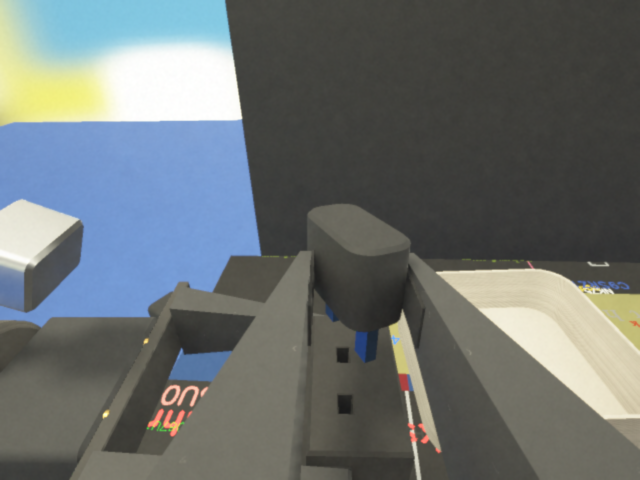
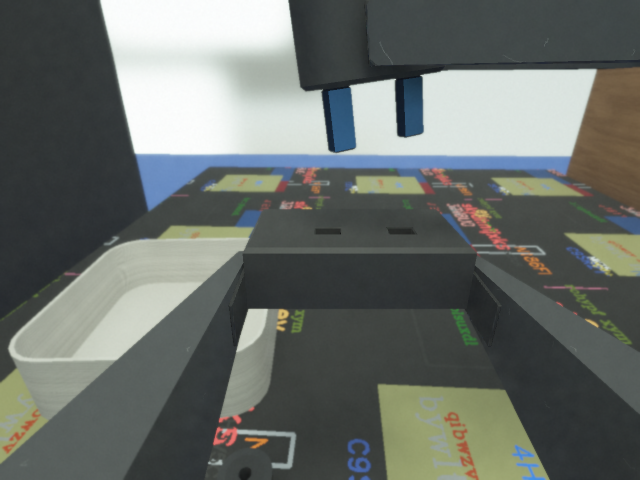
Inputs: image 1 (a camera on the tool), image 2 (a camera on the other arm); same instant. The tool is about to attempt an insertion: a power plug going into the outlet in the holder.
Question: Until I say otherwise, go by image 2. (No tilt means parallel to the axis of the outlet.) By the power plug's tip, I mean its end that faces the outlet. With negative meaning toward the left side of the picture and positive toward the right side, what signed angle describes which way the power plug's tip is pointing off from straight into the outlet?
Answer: +8°

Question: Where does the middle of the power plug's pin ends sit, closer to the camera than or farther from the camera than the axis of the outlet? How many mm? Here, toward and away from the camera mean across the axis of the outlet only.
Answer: 1 mm farther

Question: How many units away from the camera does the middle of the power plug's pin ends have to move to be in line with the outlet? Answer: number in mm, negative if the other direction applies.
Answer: -1

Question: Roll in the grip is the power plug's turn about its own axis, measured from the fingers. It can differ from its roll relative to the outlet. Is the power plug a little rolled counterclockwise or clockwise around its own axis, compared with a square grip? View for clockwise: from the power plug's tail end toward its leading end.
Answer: Counterclockwise

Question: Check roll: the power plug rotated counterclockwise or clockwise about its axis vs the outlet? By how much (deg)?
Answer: 25 degrees counterclockwise
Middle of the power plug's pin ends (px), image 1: (348, 335)
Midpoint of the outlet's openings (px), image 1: (344, 377)
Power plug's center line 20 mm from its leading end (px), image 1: (351, 285)
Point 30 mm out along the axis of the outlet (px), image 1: (347, 321)
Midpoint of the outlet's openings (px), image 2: (364, 230)
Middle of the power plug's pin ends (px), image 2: (377, 143)
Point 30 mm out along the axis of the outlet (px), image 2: (370, 126)
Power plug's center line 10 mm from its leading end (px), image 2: (375, 104)
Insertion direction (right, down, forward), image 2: [0.00, 0.92, 0.40]
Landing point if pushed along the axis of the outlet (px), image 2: (372, 230)
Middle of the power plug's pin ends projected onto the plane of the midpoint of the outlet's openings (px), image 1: (345, 382)
